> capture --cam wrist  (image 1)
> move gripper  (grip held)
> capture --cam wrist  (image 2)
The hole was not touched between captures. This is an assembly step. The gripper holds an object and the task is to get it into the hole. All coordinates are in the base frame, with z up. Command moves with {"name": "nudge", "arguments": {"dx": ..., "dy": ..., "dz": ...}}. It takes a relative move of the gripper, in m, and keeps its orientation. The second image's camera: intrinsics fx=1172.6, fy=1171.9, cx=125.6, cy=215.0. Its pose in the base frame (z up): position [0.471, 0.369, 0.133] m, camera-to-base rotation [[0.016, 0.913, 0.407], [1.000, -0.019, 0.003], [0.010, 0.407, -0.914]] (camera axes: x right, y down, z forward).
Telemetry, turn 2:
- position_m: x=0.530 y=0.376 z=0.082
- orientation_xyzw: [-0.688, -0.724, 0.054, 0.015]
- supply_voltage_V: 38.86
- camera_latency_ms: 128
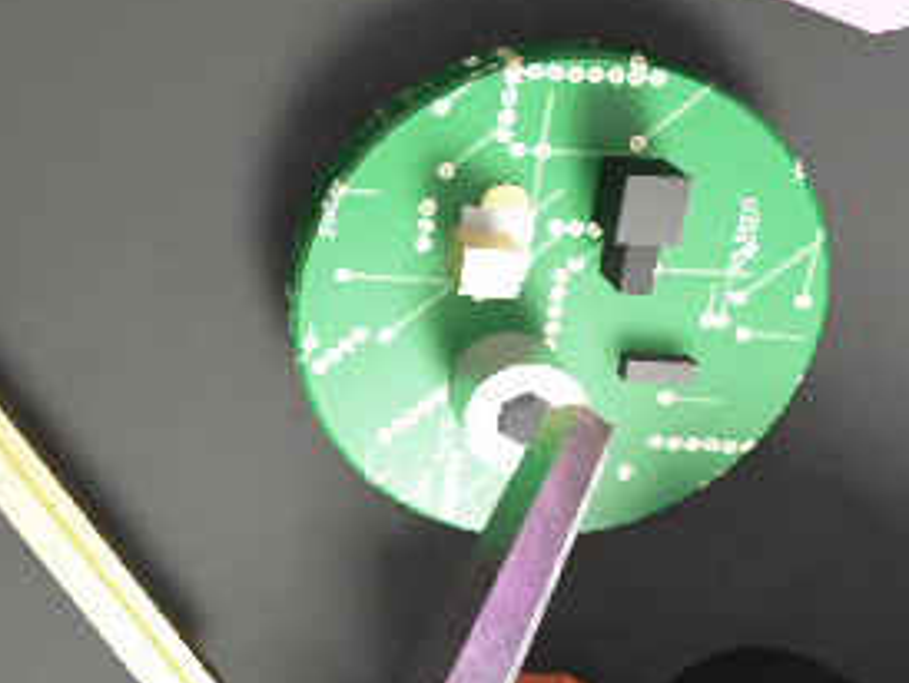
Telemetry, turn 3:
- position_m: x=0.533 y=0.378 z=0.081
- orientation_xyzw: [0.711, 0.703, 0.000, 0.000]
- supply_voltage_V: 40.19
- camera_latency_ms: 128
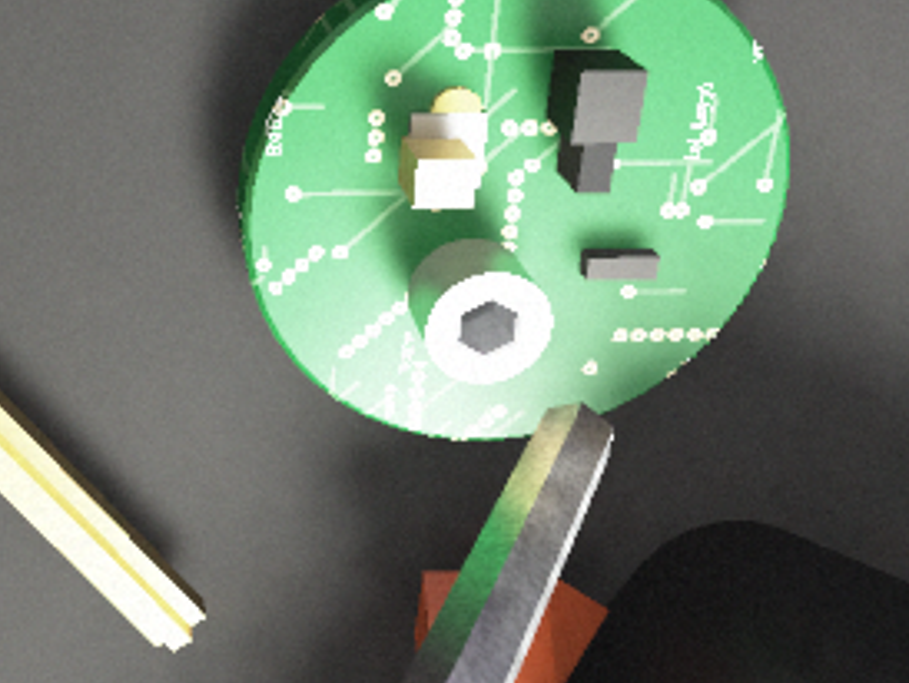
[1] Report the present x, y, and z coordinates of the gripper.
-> x=0.533 y=0.378 z=0.081

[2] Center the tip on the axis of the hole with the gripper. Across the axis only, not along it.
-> {"name": "nudge", "arguments": {"dx": 0.004, "dy": 0.000, "dz": 0.000}}
